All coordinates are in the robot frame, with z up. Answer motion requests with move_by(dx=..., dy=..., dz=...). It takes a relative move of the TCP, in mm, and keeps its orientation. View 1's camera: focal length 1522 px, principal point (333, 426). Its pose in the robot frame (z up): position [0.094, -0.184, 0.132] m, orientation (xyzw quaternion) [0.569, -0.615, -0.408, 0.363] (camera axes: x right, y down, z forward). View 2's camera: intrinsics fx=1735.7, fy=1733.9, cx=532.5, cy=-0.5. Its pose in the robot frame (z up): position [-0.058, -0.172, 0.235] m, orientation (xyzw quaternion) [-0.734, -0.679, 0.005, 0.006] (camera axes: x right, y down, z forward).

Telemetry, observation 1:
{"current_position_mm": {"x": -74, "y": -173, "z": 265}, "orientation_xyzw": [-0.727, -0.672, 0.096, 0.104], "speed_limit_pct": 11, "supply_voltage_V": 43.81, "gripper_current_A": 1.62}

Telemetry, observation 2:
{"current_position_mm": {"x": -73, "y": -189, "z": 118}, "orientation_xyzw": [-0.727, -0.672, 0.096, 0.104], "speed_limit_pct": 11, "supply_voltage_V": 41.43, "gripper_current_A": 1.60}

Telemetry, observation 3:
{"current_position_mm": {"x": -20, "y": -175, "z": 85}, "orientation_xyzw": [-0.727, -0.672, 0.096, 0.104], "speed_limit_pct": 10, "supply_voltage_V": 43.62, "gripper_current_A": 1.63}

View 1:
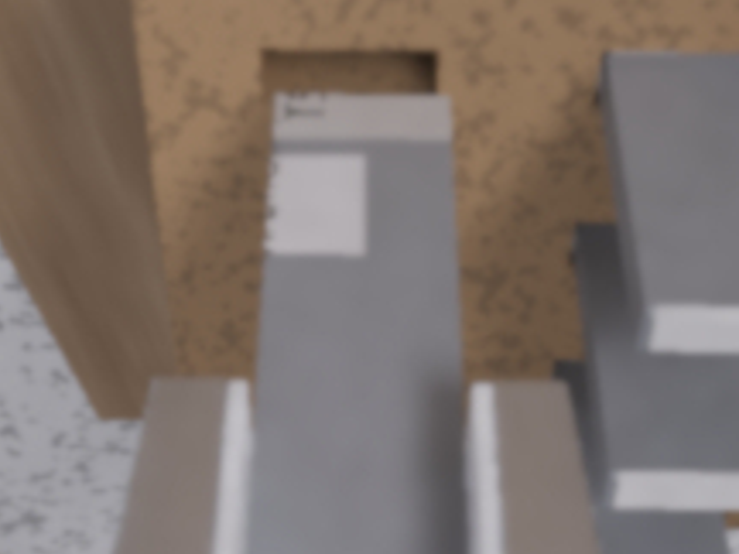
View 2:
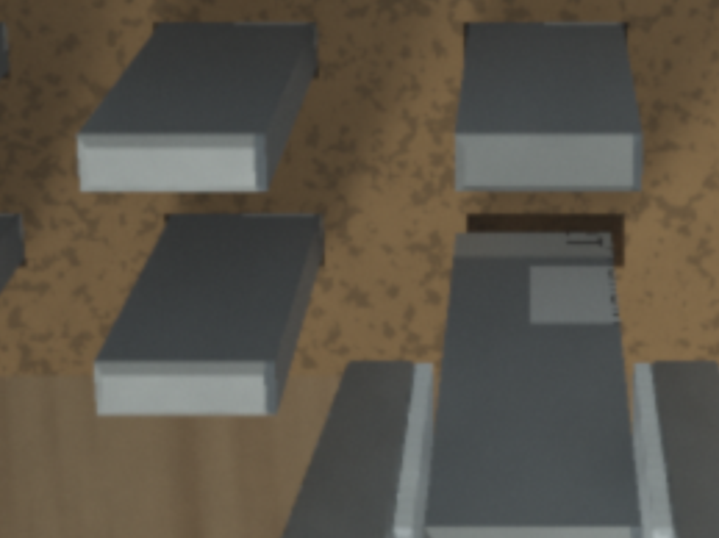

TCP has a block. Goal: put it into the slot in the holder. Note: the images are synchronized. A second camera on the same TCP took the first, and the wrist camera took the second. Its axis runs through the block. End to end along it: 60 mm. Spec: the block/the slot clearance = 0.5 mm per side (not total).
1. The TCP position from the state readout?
{"x": -20, "y": -175, "z": 85}

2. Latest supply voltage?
43.62 V

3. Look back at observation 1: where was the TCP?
{"x": -74, "y": -173, "z": 265}

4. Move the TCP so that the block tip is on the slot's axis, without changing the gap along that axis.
move_by(dx=1, dy=1, dz=0)
